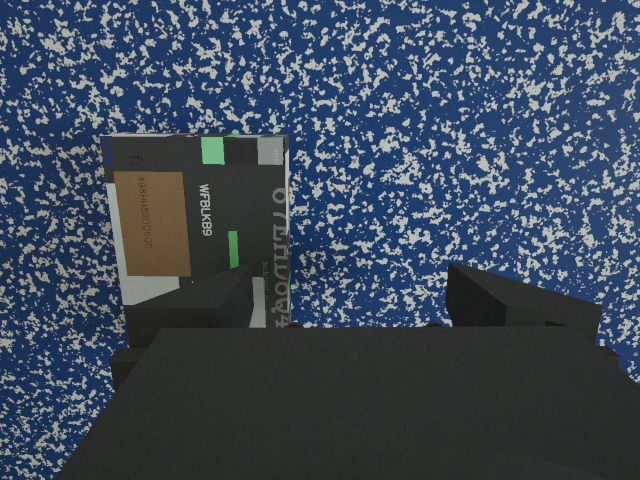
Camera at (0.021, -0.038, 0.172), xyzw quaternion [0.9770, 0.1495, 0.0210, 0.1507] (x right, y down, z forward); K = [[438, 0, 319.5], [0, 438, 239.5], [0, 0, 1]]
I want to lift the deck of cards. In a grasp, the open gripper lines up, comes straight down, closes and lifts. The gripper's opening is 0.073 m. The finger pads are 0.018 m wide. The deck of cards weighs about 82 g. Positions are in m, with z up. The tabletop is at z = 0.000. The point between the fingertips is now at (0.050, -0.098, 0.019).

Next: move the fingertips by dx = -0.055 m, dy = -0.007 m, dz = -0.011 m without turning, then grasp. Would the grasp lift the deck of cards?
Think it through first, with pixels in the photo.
Open fingertips: (117, 251) and (302, 250)
Their height above the table: 0.008 m
Way in: clear.
The fingers overlap it by 0.009 m from their tips.
Width at the pads: 0.063 m
Once gripped, the pads press on it head-on.
Weight: about 82 g
Center of mass: (207, 251), 0.000 m horizontally from the middle of where it's gripped
The pads can hold that.
Answer: Yes
